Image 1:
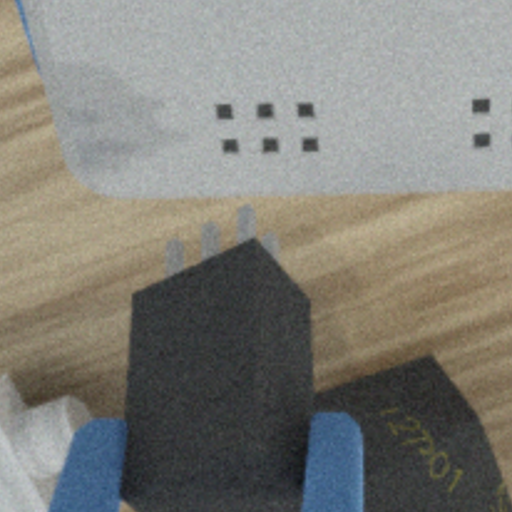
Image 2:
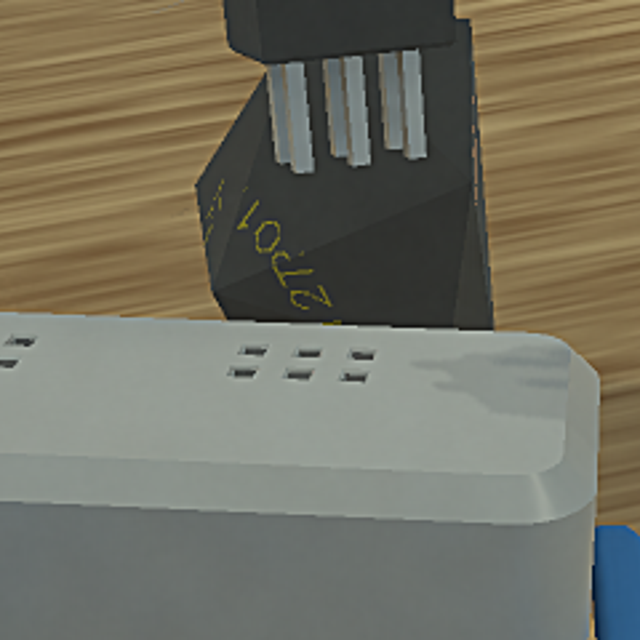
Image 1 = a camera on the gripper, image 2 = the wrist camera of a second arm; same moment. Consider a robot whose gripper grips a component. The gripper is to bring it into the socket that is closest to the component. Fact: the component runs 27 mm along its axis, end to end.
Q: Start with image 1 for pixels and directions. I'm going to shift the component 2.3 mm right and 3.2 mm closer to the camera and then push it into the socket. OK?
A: Not yet. Tilt the component's rear end 5° left and 4° closer to the camera, pivoting on its tip. Turn it 26° clockwise, as seen from its rear end. Then make that move, and push it straight in.

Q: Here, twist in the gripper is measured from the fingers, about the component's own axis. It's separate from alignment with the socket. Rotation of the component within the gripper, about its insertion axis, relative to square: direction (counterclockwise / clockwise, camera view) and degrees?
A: counterclockwise, 26°

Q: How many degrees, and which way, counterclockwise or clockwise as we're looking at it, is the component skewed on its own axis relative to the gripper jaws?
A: 26 degrees counterclockwise
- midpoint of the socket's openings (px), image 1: (266, 129)
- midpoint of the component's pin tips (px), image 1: (223, 240)
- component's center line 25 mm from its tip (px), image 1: (220, 475)
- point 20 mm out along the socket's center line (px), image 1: (248, 275)
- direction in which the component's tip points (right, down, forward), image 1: [-0.11, -0.79, 0.60]
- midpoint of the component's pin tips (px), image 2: (350, 158)
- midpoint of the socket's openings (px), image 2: (303, 362)
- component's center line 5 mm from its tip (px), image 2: (342, 71)
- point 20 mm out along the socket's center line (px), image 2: (286, 30)
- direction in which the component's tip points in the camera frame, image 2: [0.05, 0.89, 0.46]
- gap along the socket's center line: 12.2 mm
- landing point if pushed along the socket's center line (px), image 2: (357, 348)
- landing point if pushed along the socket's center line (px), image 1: (235, 155)

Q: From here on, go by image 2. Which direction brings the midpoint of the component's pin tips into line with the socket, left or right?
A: left

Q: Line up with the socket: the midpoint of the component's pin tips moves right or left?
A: left
